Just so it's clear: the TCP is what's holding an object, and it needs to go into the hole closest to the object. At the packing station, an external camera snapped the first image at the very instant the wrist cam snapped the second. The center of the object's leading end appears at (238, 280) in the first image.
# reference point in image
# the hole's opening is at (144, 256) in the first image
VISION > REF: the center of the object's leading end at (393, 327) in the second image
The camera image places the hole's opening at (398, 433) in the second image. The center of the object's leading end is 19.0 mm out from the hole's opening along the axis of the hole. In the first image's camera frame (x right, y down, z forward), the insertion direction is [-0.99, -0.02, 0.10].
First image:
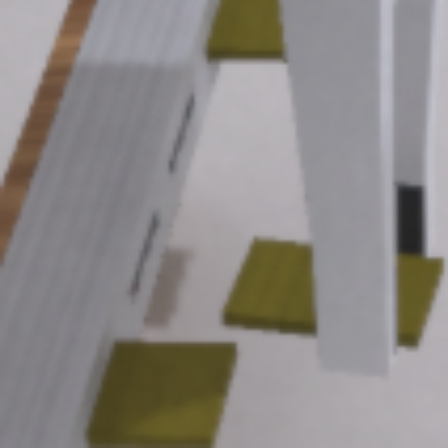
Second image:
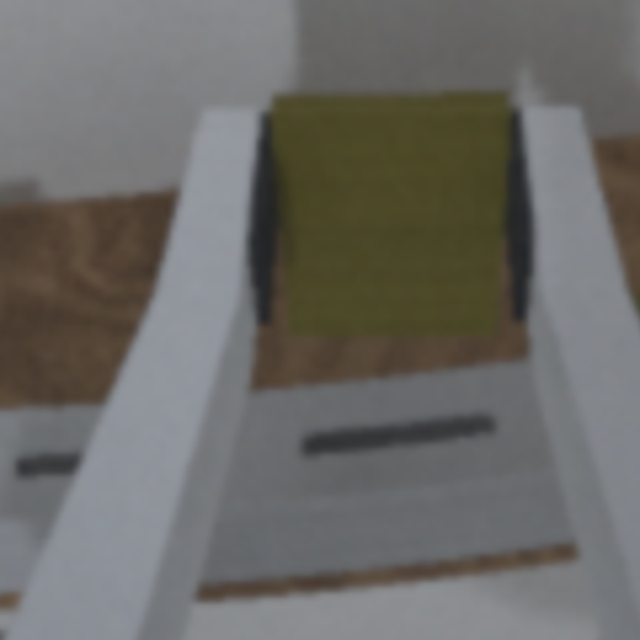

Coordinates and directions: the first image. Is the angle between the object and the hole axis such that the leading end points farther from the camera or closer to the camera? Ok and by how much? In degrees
0 deg
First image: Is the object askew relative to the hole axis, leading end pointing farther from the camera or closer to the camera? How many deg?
0 deg
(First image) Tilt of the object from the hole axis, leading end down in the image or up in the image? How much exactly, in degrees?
Up, 6 deg
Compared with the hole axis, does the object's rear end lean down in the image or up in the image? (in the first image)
Down
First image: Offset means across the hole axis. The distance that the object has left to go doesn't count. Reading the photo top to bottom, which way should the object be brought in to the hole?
Toward the top
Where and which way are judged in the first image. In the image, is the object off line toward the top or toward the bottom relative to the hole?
Toward the bottom
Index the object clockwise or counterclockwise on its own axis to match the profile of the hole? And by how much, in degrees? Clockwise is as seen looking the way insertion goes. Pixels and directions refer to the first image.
Counterclockwise, 5 deg
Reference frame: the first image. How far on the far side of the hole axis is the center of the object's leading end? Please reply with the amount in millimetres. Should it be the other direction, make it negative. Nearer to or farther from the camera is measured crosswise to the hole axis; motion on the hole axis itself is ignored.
2.6
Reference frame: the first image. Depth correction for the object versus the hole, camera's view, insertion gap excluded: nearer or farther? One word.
nearer
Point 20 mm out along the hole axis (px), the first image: (240, 257)
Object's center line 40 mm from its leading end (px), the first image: (428, 302)
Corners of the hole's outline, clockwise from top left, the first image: (156, 207), (159, 221), (132, 307), (129, 293)
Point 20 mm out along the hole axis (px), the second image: (388, 356)
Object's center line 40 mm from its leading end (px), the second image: (390, 104)
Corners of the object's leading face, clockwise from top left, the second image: (291, 318), (494, 316), (496, 335), (290, 337)
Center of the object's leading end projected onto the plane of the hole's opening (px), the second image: (402, 401)
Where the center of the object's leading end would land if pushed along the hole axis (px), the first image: (147, 279)
